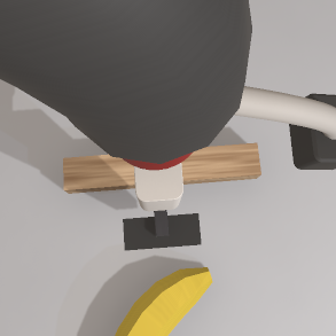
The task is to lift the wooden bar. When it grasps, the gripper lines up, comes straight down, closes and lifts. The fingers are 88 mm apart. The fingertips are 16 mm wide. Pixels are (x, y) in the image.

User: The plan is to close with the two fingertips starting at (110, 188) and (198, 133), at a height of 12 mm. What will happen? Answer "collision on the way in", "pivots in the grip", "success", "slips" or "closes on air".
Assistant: collision on the way in
